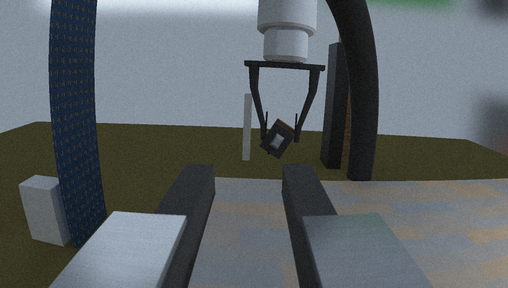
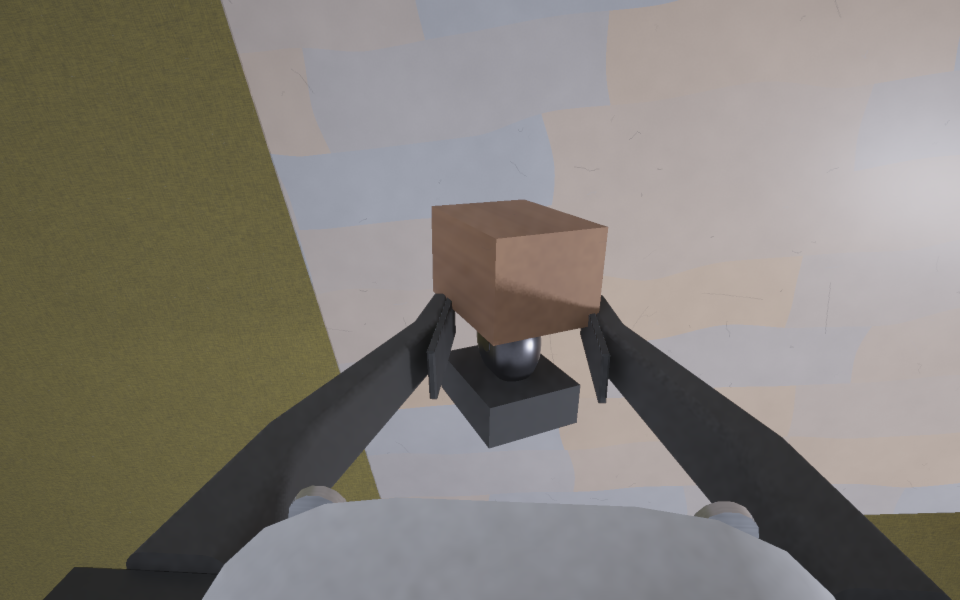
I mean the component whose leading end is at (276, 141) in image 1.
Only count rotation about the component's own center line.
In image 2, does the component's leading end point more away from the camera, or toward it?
Away
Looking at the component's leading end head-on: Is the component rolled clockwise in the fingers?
Yes
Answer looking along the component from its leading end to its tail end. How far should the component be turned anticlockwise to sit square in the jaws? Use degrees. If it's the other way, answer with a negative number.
30
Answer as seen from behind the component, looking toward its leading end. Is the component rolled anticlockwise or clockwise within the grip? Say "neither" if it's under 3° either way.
Anticlockwise
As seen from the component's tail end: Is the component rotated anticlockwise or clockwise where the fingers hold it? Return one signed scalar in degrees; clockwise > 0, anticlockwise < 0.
-30
